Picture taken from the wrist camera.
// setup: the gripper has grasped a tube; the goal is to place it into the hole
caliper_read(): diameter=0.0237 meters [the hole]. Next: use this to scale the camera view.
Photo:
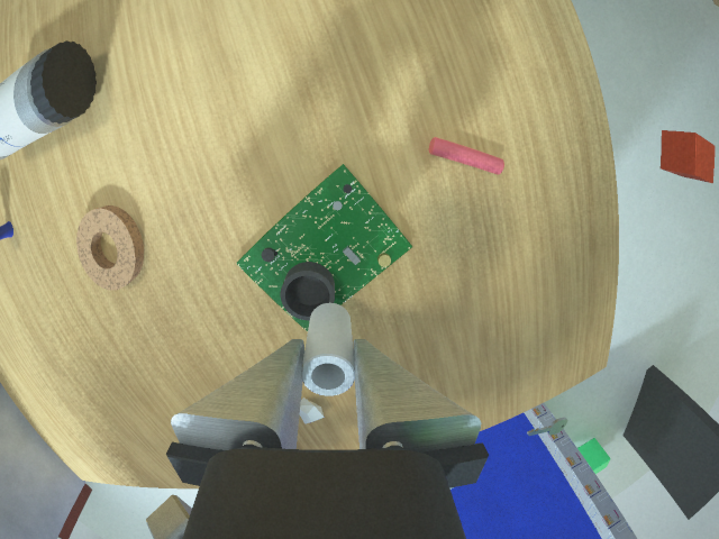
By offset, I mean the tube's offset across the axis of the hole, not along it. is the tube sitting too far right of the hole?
yes
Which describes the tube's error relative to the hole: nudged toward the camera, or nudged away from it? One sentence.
It's nudged away from the camera.
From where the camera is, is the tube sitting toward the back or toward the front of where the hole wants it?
back
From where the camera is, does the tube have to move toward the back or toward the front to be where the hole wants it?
front
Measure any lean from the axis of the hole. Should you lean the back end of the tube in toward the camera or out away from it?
away
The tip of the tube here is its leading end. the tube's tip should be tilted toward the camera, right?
yes
